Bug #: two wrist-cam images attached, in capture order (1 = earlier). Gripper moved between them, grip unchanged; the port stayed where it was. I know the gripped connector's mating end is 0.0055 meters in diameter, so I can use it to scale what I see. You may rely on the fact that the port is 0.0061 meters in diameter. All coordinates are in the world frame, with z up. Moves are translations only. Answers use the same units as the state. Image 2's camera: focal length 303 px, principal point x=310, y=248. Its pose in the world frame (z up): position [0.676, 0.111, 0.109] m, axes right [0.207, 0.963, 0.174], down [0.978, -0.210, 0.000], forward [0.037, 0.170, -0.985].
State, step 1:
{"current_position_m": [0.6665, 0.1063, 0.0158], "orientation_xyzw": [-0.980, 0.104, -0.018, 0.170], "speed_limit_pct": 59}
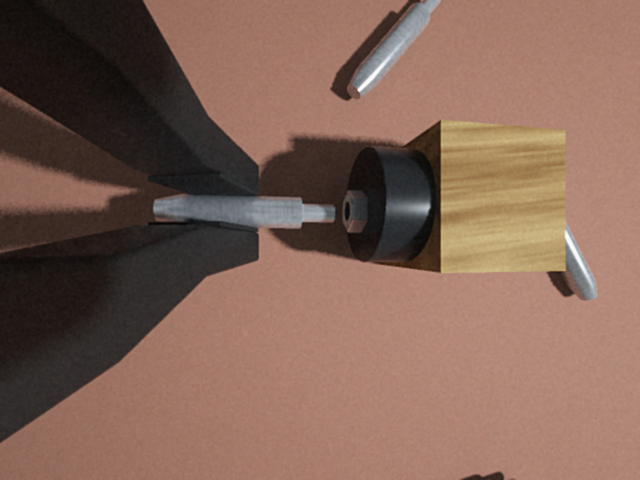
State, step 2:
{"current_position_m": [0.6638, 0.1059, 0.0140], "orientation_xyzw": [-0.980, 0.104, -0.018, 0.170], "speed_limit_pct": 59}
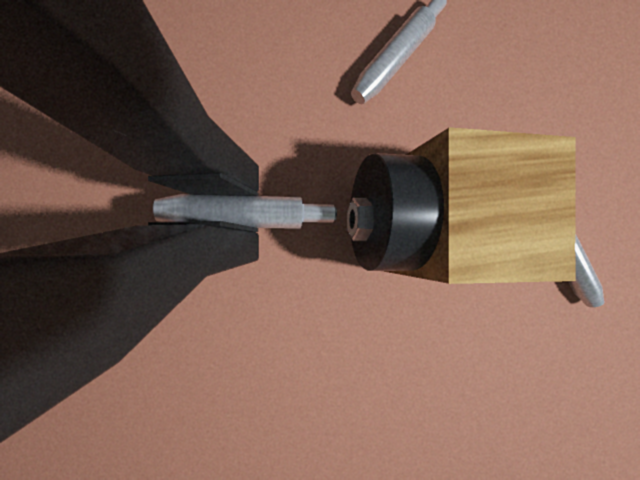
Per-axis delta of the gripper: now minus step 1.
[-0.0027, -0.0004, -0.0018]
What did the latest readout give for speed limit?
59%
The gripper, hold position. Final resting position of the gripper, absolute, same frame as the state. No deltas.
[0.6638, 0.1059, 0.0140]
